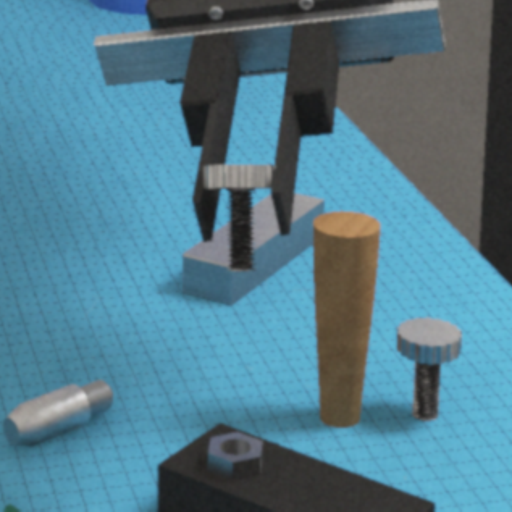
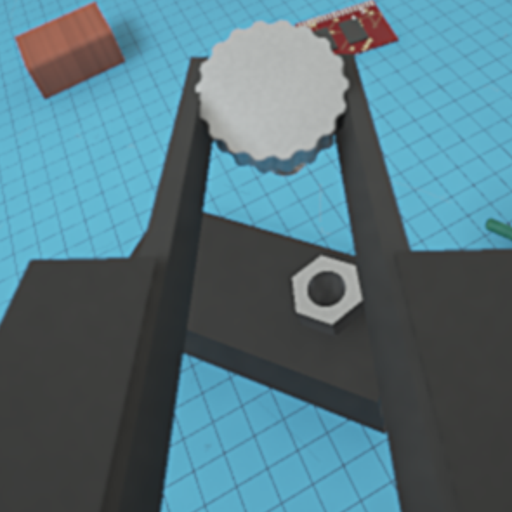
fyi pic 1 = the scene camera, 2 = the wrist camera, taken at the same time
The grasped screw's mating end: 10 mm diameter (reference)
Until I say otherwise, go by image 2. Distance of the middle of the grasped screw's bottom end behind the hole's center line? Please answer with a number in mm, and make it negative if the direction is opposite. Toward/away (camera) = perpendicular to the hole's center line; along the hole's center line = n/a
-3.8
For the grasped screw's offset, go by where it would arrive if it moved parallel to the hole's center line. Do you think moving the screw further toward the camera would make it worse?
Yes
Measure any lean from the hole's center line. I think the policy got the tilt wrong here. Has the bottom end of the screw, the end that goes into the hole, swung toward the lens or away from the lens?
away
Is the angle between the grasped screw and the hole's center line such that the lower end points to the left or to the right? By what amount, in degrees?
1° left
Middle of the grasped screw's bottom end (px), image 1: (241, 271)
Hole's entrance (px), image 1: (235, 446)
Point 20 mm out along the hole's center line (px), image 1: (236, 391)
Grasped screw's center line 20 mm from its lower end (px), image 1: (240, 209)
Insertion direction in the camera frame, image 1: [-0.01, 0.97, 0.23]
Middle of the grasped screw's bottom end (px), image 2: (285, 153)
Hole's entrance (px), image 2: (326, 288)
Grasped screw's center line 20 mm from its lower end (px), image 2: (278, 118)
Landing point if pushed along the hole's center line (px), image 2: (326, 302)
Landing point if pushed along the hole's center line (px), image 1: (237, 441)
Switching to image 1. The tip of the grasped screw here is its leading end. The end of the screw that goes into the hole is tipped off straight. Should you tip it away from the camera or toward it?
away
